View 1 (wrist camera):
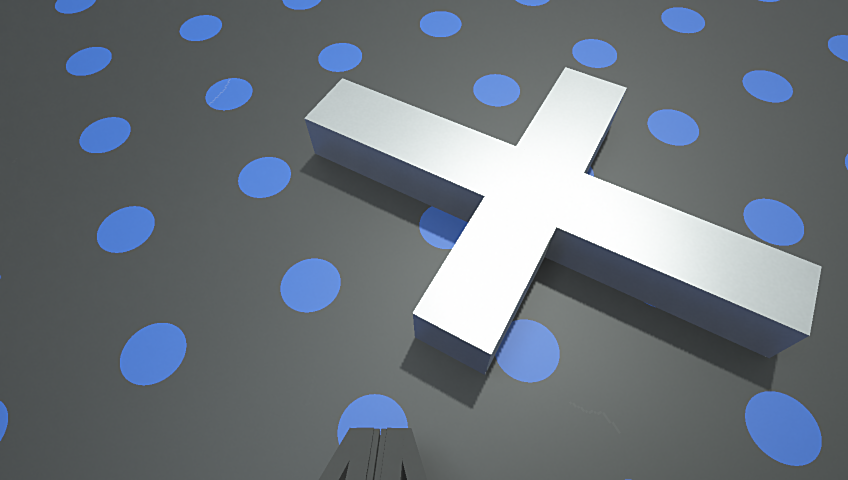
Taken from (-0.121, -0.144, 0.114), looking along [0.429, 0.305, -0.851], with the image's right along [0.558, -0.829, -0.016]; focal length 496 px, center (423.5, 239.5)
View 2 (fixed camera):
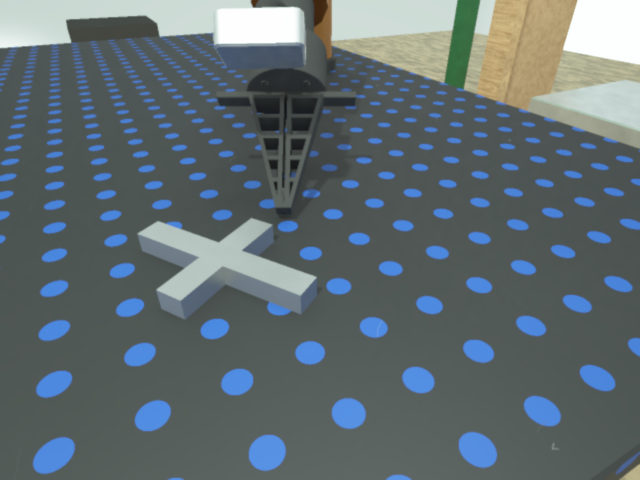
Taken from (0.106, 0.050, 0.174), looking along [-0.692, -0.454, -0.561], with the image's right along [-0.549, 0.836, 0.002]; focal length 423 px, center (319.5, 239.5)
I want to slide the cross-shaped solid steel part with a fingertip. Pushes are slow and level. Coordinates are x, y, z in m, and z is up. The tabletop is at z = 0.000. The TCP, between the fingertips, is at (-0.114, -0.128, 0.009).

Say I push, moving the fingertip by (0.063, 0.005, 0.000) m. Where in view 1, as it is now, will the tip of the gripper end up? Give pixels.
(514, 220)

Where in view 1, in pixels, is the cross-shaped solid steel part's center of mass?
(530, 201)

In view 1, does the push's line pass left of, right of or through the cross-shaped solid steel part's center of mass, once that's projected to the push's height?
Through it

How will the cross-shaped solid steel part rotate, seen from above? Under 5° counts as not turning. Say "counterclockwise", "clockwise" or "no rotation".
no rotation
